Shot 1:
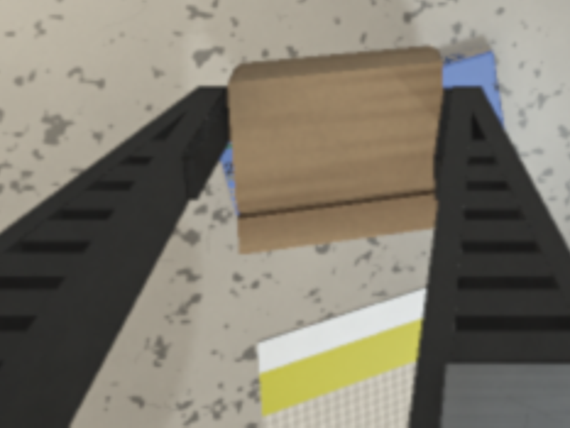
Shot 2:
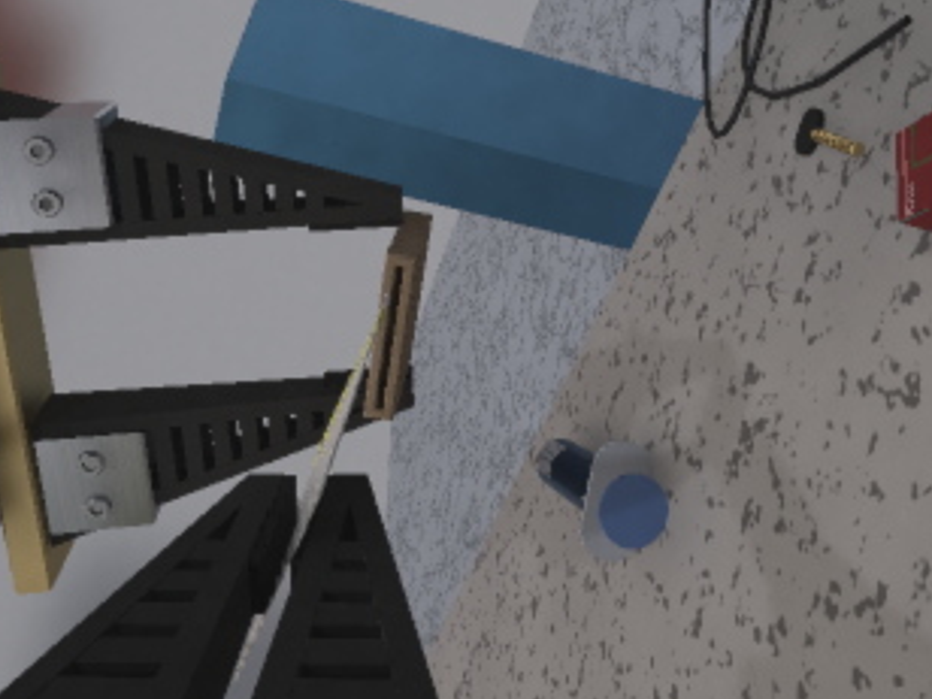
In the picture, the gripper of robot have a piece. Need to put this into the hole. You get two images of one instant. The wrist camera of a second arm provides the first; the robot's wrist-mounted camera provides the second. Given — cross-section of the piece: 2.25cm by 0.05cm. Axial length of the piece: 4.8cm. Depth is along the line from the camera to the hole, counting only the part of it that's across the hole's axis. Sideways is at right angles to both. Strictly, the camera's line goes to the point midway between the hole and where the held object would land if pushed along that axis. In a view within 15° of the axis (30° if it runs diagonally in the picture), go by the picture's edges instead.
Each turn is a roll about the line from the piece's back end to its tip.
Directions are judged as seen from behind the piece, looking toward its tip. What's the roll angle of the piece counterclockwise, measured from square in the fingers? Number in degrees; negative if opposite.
-24
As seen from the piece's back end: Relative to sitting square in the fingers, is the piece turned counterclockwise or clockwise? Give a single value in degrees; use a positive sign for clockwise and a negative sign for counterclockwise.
+24
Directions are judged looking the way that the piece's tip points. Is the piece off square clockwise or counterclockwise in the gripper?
Clockwise
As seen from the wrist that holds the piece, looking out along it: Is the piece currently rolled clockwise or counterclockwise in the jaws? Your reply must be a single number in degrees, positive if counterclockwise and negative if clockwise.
-24
